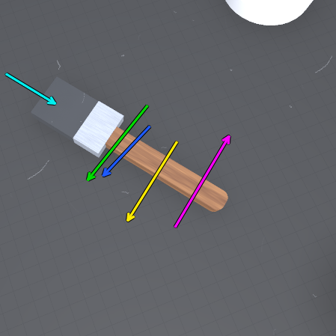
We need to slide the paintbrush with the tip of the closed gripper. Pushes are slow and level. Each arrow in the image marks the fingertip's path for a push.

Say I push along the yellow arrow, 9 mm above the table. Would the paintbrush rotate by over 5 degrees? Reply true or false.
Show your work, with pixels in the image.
The push goes from (176, 142) to (127, 220).
In the image, it goes mostly down.
The center of mass is at (114, 139).
The push's line passes right of the center of mass.
Pushing down, right of the center of mass, turns it clockwise.
Answer: true
